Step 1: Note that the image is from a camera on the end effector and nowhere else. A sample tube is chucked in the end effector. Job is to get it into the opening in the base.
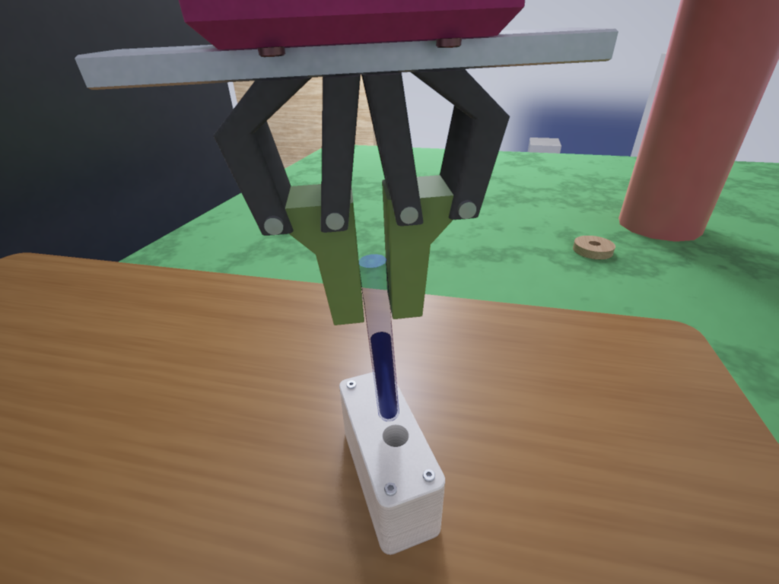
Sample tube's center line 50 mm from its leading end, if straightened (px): (385, 311)
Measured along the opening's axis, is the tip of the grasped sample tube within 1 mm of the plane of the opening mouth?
No
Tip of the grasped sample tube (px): (388, 413)
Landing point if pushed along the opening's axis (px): (389, 427)
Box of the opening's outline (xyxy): [382, 424, 409, 447]
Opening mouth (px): (395, 435)
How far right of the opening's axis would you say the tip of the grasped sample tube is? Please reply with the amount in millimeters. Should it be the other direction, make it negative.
-2.5
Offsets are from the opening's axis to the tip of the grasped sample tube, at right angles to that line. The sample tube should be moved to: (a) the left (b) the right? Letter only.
b
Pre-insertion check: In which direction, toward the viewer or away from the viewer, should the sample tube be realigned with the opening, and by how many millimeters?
Toward the viewer, 3.9 mm
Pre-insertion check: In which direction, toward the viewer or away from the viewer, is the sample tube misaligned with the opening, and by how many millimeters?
Away from the viewer, 3.9 mm
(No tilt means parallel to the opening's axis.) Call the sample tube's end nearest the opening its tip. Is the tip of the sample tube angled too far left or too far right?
Too far right
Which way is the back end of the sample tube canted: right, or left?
It's canted left.
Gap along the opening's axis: 8.3 mm
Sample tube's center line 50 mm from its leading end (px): (377, 312)
